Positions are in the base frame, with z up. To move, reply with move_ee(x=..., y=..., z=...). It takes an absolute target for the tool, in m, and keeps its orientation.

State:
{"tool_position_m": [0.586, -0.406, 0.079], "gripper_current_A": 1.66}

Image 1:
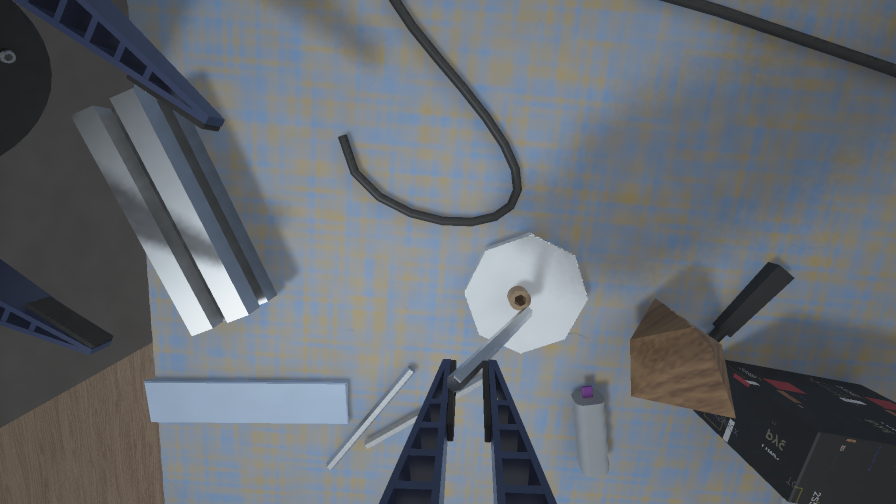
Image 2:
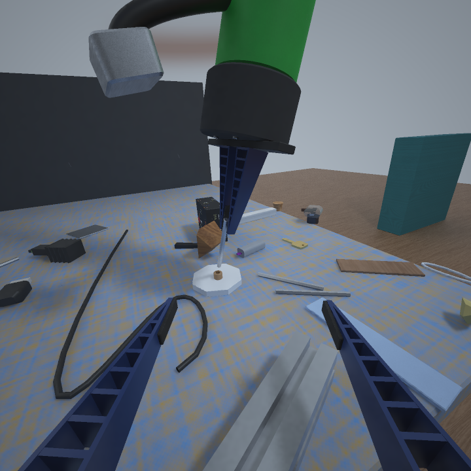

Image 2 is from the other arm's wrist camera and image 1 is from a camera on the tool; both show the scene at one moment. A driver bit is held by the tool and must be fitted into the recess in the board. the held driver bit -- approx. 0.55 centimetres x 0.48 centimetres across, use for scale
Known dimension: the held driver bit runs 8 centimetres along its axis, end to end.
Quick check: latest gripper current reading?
1.66 A
